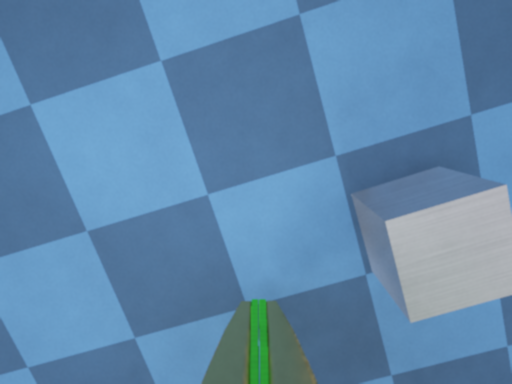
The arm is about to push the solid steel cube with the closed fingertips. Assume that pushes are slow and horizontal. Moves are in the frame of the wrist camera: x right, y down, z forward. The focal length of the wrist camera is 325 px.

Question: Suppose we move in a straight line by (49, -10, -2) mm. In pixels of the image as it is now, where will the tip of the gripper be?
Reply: (415, 283)

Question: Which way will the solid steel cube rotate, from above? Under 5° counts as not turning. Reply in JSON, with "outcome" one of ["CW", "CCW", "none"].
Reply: {"outcome": "CCW"}

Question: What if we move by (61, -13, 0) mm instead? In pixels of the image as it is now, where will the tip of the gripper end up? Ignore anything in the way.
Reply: (448, 270)
